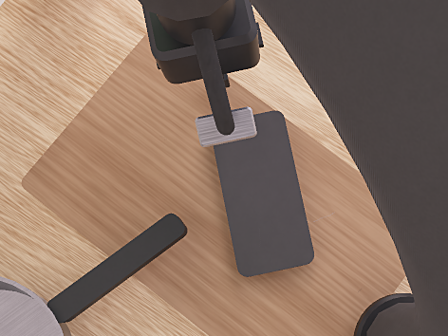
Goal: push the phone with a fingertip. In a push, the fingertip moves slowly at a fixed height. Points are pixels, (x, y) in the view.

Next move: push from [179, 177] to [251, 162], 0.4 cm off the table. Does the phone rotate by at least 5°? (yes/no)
yes
